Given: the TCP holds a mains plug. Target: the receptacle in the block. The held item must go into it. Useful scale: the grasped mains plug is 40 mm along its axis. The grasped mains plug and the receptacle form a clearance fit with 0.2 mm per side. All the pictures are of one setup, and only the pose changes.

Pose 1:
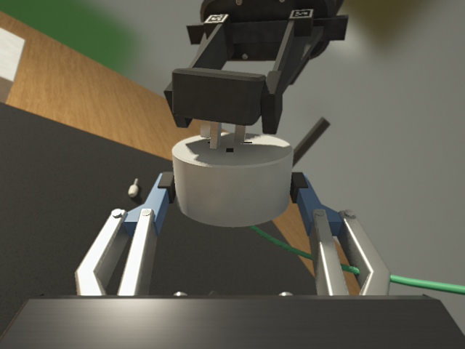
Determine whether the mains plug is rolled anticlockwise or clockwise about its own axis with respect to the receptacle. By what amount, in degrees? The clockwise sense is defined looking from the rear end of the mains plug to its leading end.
12 deg clockwise

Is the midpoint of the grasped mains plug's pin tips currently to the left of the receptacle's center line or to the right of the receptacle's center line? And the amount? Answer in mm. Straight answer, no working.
6.9 mm left

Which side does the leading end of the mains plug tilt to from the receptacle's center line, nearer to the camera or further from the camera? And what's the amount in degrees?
2 deg further

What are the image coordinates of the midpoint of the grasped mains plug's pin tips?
[218, 143]

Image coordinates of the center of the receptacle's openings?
[229, 146]

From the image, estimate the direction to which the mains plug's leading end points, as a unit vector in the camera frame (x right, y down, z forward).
[-0.08, 0.91, 0.41]

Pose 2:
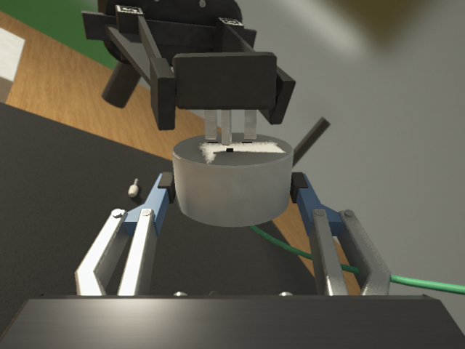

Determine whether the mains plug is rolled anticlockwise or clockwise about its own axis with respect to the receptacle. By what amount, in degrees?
6 deg clockwise

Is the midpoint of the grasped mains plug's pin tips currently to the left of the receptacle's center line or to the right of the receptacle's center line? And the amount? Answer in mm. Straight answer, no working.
0.7 mm left

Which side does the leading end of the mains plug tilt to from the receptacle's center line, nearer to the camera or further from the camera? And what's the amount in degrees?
6 deg nearer

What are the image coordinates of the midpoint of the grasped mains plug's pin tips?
[228, 141]

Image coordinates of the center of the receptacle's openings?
[229, 146]

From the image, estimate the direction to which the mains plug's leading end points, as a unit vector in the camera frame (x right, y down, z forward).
[0.00, 0.96, 0.29]

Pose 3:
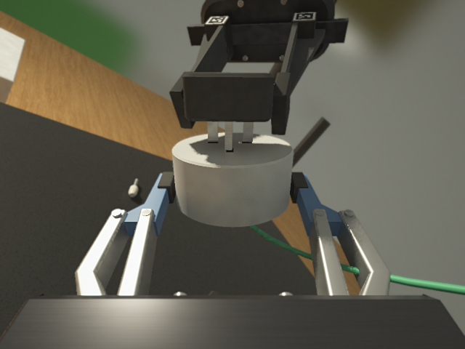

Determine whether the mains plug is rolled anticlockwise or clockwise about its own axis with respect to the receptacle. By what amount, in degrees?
3 deg clockwise

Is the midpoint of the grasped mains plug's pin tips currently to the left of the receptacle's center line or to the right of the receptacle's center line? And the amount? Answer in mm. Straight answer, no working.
0.2 mm left

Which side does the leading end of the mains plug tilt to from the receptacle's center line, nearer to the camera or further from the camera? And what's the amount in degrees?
0 deg

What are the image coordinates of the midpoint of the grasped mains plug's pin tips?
[229, 145]

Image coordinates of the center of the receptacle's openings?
[229, 146]

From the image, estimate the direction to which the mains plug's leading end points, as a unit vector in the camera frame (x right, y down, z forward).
[-0.01, 0.93, 0.38]

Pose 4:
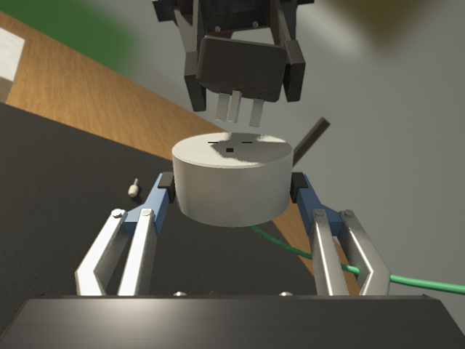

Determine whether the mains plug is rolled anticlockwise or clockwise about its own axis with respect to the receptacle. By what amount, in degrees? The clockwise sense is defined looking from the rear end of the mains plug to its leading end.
11 deg clockwise

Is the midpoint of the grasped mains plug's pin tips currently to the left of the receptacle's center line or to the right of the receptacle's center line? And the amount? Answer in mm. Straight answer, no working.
2.8 mm right

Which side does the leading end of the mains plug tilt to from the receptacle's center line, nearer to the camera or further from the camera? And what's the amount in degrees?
12 deg nearer

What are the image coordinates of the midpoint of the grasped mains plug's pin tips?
[234, 122]

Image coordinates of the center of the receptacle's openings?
[229, 146]

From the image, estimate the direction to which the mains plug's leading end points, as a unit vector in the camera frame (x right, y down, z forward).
[-0.18, 0.97, 0.17]
